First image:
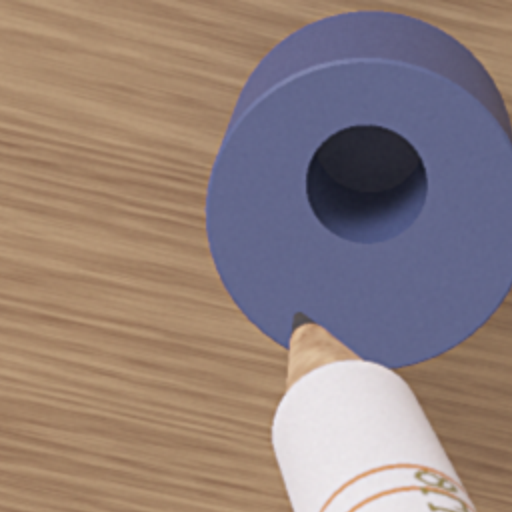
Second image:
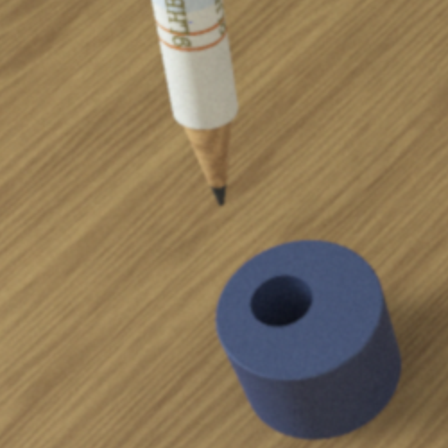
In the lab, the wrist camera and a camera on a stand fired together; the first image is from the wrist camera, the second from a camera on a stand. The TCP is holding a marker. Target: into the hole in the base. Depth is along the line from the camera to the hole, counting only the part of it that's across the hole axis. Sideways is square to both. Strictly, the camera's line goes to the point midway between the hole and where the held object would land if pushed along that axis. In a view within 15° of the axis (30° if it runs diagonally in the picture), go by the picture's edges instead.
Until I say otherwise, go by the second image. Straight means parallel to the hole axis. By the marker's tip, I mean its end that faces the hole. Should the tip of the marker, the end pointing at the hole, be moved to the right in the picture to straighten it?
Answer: Yes

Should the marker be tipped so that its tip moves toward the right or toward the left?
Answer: Its tip should move toward the right.
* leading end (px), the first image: [299, 317]
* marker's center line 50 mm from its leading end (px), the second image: [200, 75]
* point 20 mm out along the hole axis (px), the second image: [269, 269]
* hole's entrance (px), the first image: [366, 185]
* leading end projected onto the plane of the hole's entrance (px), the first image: [319, 184]

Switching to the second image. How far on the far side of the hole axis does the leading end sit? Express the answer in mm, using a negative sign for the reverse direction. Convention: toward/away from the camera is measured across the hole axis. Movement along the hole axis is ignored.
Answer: -5.8

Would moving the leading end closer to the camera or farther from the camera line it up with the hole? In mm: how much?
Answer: farther, 5.8 mm
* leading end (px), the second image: [221, 204]
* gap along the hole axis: 67.3 mm
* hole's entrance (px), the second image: [281, 300]

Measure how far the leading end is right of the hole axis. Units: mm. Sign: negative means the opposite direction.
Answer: -6.6

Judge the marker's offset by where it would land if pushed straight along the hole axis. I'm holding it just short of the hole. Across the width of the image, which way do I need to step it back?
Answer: To the right.

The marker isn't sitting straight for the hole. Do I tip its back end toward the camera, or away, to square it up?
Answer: Toward

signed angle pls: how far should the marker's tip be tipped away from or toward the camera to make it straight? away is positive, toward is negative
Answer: +8°
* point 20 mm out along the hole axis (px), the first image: [364, 218]
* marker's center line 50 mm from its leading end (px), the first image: [366, 475]
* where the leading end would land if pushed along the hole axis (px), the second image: [269, 319]
